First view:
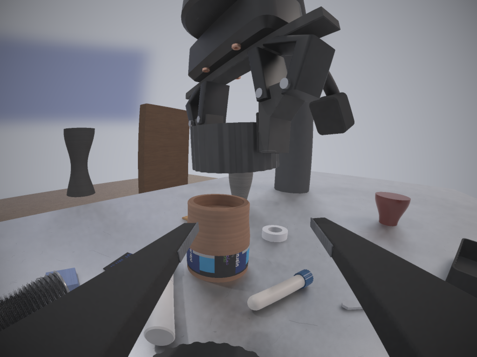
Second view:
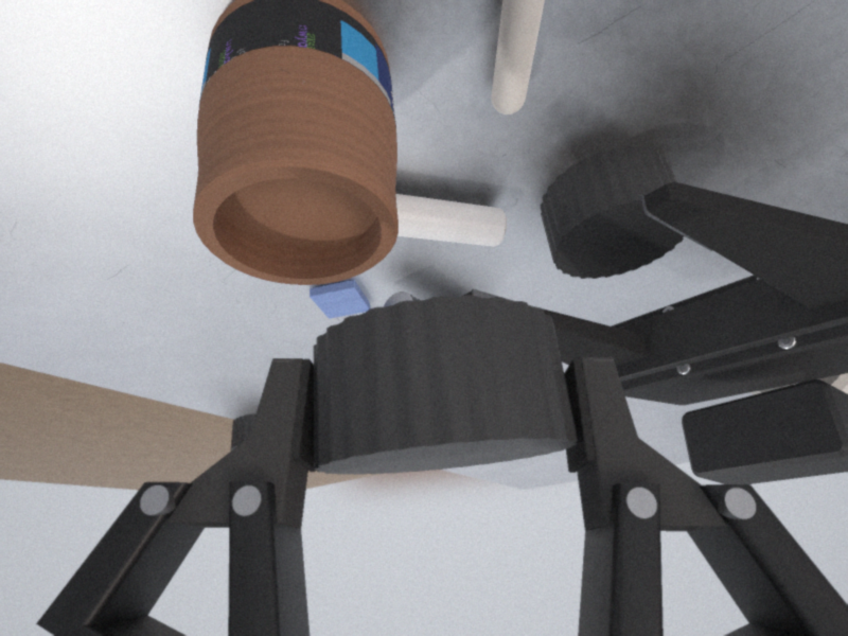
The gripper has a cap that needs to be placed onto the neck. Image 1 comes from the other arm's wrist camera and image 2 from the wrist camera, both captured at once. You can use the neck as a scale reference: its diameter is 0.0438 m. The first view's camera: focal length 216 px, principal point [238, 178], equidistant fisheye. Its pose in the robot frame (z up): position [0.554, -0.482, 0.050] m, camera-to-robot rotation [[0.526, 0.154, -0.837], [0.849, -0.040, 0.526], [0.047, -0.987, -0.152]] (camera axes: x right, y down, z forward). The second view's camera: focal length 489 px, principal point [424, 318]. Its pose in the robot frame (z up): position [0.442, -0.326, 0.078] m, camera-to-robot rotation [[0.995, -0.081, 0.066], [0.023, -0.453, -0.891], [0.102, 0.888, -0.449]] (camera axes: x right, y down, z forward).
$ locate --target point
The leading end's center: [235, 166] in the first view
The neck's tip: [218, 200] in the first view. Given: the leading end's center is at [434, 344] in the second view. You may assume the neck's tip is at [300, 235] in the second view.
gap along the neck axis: 27.2 mm
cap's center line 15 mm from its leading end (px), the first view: [234, 139]
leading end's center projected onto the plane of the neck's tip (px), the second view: [421, 237]
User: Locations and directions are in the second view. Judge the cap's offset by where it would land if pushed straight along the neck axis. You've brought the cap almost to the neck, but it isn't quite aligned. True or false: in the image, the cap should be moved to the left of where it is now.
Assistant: True
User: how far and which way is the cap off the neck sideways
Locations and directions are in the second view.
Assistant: 27.1 mm right
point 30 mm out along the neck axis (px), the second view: [298, 361]
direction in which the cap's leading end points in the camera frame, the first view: [0.04, 0.98, 0.19]
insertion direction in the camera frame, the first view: [-0.05, 0.99, 0.15]
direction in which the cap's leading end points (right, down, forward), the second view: [-0.09, -0.93, 0.36]
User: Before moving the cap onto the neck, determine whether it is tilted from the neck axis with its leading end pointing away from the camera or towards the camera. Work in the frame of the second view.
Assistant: towards
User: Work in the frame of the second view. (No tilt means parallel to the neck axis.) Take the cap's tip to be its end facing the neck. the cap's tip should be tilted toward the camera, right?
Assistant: no
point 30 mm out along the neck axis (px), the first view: [220, 157]
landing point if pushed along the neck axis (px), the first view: [233, 212]
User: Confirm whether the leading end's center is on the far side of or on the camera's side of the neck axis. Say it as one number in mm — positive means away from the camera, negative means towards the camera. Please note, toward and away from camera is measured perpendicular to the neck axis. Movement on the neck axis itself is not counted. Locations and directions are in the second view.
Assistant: +2.2
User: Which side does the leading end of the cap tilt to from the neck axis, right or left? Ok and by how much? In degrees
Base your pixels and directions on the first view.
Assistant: 4.9 degrees right
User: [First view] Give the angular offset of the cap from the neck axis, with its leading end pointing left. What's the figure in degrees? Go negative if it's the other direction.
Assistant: -4.9
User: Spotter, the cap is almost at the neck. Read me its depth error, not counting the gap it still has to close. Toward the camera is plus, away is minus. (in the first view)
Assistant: +25.3 mm
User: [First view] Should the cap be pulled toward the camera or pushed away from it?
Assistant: pushed
